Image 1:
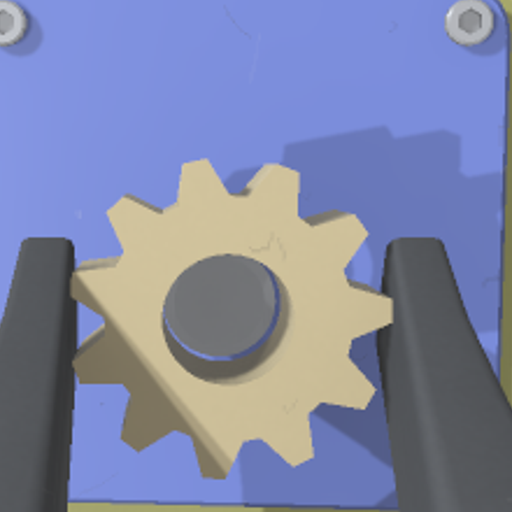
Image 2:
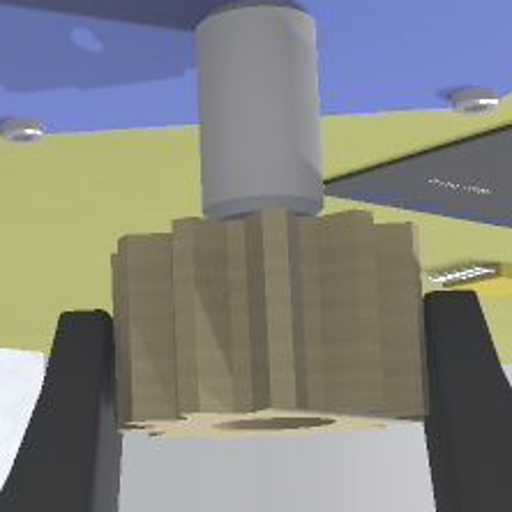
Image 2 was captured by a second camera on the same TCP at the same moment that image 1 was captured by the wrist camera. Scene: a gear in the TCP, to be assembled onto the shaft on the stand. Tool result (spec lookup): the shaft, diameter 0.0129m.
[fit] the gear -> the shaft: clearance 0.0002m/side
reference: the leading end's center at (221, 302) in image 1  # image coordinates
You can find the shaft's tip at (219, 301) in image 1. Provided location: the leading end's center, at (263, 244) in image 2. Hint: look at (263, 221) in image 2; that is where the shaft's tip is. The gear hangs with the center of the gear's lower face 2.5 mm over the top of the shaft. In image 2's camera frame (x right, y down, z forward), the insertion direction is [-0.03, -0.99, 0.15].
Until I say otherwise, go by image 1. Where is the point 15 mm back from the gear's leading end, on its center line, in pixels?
(226, 315)
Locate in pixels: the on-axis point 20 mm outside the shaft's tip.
(226, 318)
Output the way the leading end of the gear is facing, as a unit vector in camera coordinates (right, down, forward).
[0.09, -0.08, 0.99]
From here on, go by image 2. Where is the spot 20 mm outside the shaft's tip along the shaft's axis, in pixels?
(272, 408)
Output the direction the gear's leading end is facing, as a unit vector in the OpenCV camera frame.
[-0.03, -0.99, 0.15]
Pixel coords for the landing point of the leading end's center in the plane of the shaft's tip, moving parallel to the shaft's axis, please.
(262, 221)
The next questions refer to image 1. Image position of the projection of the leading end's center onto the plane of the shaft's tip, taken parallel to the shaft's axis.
(220, 300)
